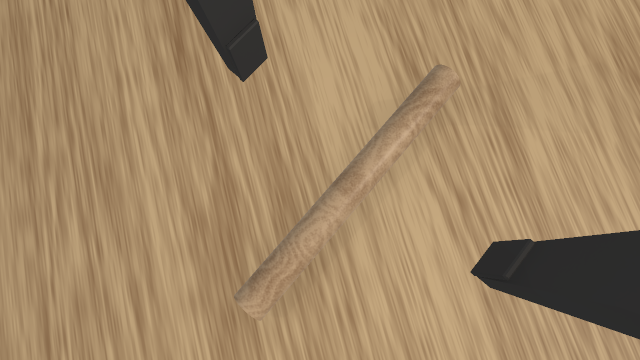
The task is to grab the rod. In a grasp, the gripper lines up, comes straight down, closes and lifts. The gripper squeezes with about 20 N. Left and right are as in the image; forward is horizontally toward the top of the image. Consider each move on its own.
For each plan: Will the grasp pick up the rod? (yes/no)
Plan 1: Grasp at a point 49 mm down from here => yes
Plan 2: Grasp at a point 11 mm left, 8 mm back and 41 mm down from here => no
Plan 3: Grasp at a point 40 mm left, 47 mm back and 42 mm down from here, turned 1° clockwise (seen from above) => no
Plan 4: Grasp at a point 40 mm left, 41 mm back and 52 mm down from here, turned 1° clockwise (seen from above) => yes
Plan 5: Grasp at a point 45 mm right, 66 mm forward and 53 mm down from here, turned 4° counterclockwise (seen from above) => yes
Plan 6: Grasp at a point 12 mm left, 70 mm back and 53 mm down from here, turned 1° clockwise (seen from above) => yes
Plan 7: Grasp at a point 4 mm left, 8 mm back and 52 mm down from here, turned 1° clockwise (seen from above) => yes
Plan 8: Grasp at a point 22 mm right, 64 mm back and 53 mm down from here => no
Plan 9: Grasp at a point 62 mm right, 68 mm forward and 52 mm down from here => no
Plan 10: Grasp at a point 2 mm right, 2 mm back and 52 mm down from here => yes
